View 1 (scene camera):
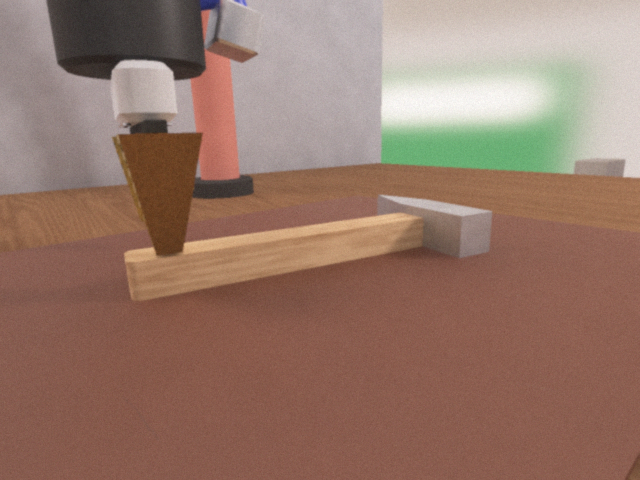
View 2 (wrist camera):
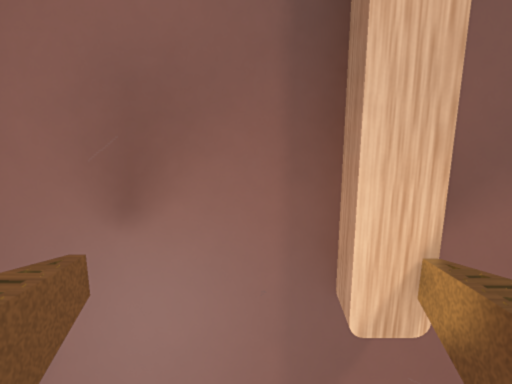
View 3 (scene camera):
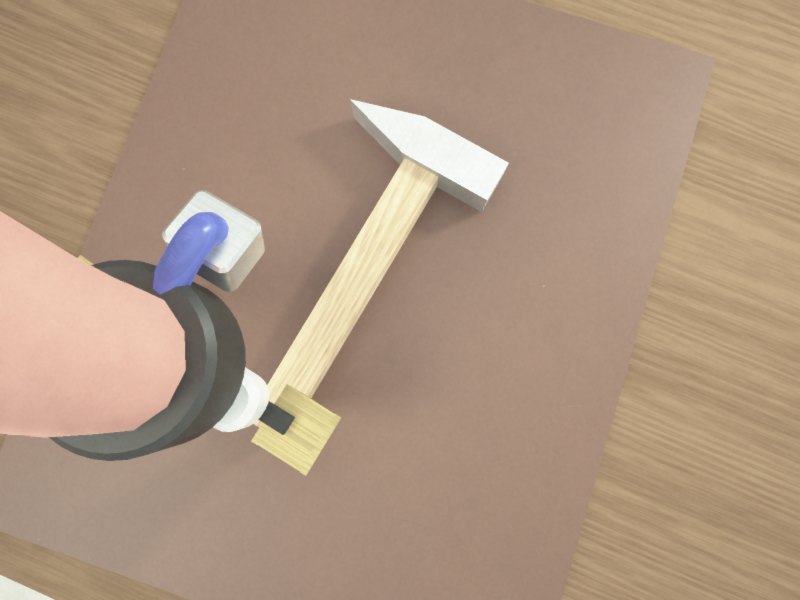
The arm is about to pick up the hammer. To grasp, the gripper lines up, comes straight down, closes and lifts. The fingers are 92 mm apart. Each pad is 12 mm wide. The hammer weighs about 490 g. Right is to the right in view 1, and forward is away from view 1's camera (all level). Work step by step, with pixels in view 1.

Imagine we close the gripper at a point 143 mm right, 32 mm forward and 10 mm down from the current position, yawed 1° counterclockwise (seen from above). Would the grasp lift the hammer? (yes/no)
Open fingertips: [350, 220] and [436, 246]
Their height above the table: 11 mm
Way in: clear.
The fingers overlap it by 9 mm from their tips.
Width at the pads: 23 mm
Once gripped, the pads press on it head-on.
Weight: about 490 g
Center of mass: [417, 225], 23 mm horizontally from the middle of where it's gripped
The pads can hold that.
Answer: yes
